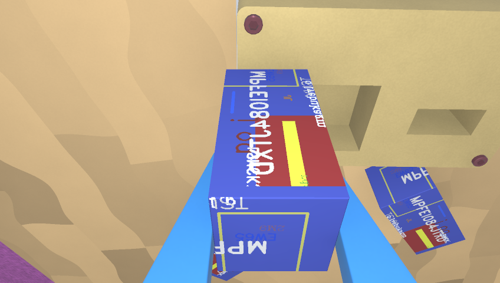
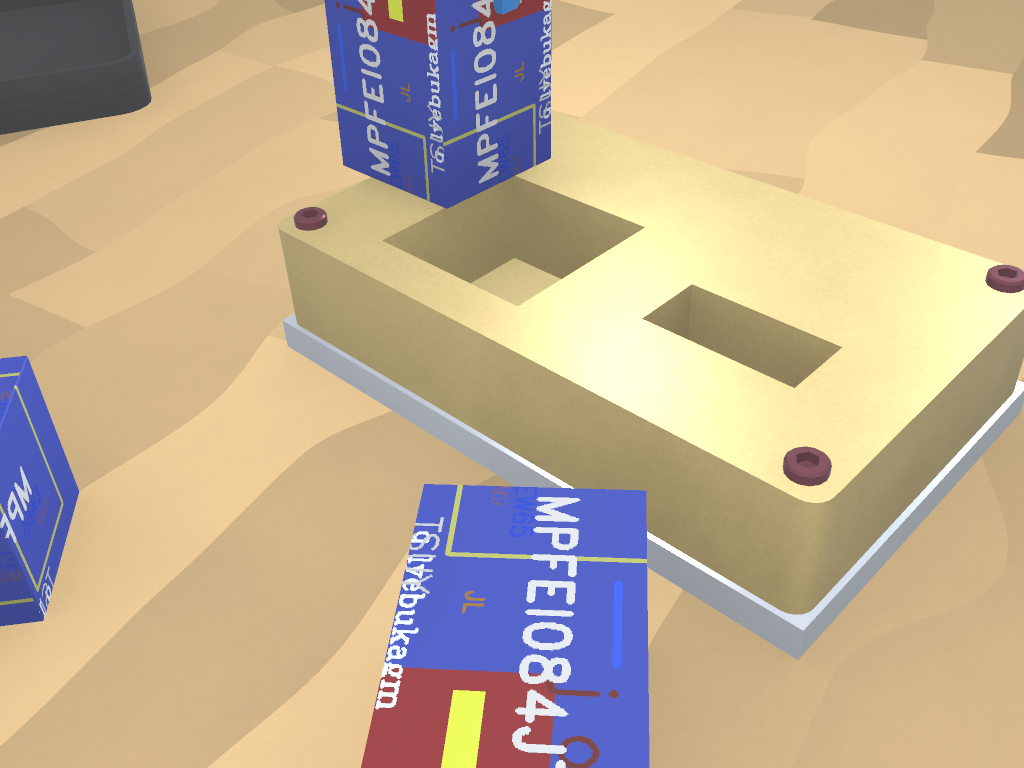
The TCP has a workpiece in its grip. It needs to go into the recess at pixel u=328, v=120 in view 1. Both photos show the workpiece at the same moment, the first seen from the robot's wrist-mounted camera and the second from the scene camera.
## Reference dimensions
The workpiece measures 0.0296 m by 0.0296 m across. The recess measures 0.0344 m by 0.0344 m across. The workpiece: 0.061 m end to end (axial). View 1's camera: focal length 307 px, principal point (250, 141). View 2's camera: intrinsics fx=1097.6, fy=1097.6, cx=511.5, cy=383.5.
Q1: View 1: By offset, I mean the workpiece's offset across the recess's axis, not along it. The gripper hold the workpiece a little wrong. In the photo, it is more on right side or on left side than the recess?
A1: Left side
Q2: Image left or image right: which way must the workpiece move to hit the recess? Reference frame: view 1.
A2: Image right
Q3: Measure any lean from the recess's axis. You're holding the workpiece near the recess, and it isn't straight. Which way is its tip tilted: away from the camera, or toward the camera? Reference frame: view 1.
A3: away
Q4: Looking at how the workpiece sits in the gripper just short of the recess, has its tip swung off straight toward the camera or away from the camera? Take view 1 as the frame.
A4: Its tip has swung 2.2° away from the camera.
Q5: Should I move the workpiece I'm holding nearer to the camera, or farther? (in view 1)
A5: I should move it farther.
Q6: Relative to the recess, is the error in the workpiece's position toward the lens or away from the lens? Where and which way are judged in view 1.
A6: Toward the lens
